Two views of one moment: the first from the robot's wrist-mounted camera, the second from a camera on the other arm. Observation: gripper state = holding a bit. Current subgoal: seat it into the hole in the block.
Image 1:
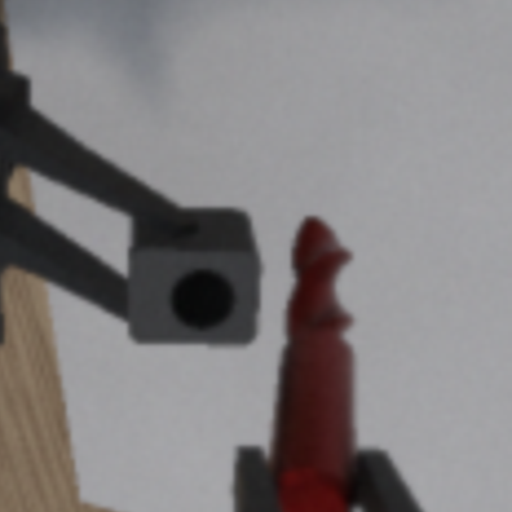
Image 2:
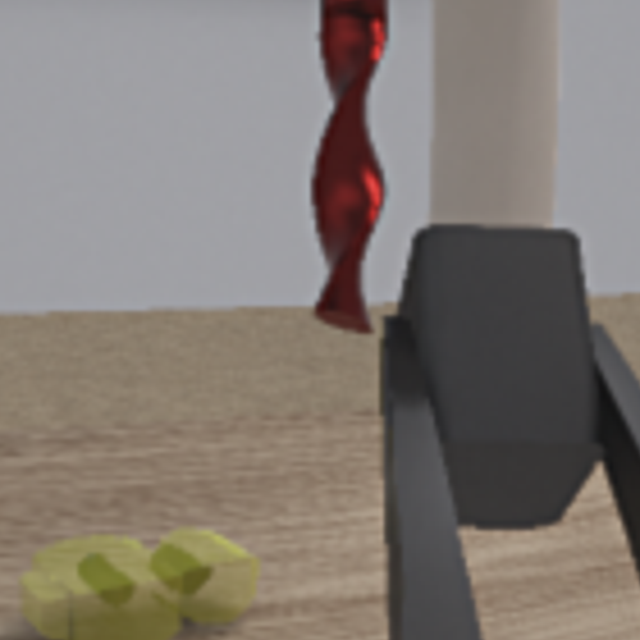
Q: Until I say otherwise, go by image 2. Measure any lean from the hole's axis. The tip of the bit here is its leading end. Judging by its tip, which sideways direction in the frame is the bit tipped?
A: Left
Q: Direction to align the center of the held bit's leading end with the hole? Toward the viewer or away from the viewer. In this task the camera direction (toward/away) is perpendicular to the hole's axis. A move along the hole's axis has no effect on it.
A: Toward
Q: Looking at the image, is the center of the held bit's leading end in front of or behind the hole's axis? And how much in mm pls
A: 21.5 mm behind
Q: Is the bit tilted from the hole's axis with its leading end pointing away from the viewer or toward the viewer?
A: Away
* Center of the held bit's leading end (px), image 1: (323, 239)
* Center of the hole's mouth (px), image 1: (202, 300)
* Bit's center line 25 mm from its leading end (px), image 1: (321, 285)
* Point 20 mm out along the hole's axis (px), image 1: (206, 336)
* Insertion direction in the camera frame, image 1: [0.03, -0.43, 0.90]
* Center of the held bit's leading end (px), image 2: (343, 322)
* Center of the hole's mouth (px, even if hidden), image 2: (482, 291)
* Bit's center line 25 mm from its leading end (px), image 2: (348, 183)
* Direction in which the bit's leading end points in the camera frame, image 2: [-0.06, 0.89, -0.44]
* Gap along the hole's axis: 8.3 mm
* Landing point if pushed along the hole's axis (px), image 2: (344, 368)
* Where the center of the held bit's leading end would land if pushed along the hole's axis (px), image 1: (318, 227)
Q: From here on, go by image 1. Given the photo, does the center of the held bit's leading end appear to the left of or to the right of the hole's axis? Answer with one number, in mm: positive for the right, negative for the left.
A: +28.3
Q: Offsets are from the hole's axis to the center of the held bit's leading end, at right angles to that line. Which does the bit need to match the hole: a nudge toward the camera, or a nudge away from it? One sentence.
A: It needs a nudge away from the camera.
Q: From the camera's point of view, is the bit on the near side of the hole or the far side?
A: The near side.
